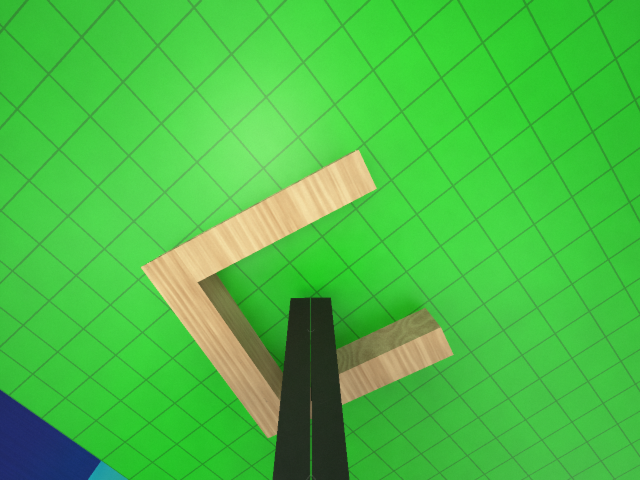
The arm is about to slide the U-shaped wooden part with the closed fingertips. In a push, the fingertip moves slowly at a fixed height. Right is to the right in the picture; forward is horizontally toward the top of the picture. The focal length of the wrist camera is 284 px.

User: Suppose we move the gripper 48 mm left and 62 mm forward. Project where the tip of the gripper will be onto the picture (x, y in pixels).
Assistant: (180, 157)

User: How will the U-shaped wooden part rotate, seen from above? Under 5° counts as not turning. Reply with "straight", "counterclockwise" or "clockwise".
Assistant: counterclockwise
